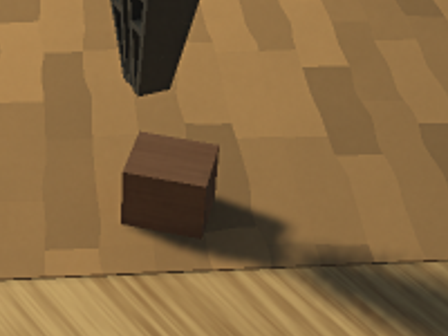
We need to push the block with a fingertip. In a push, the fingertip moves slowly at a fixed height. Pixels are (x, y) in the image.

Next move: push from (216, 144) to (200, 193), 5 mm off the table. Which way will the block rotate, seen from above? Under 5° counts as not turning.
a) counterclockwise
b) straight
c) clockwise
c

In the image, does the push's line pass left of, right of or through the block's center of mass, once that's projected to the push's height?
Right of it

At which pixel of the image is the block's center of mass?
(170, 184)
